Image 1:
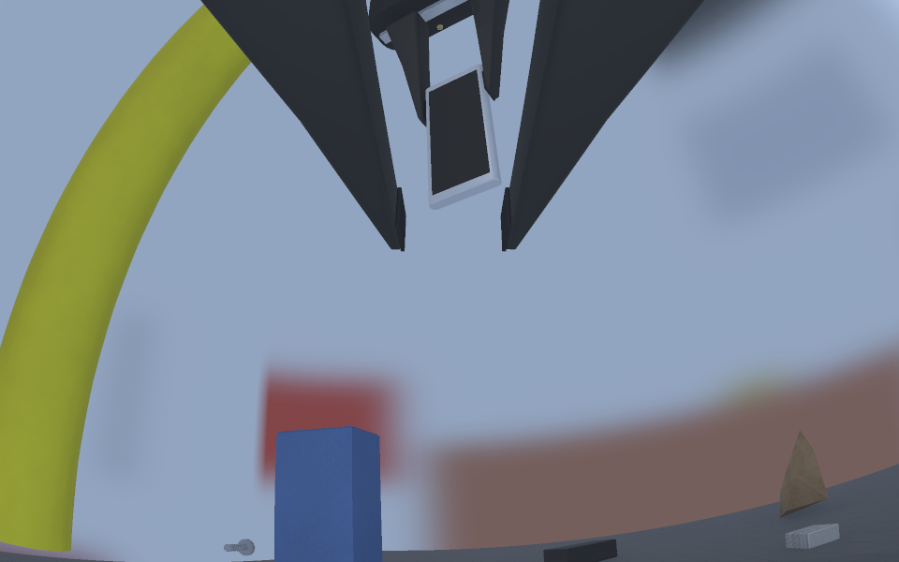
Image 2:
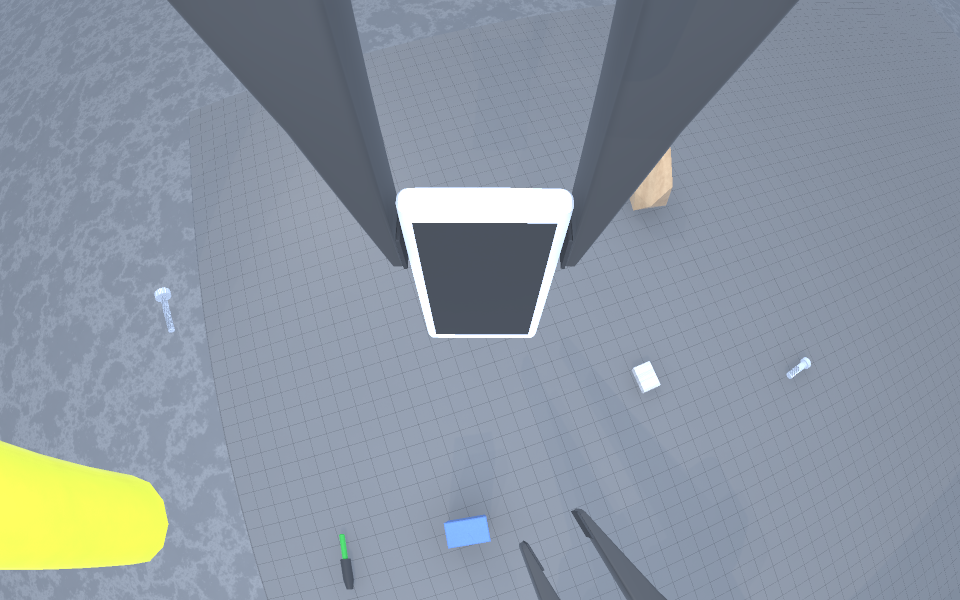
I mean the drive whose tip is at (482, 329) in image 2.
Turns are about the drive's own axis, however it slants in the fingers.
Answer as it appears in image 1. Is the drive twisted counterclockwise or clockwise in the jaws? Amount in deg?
0°
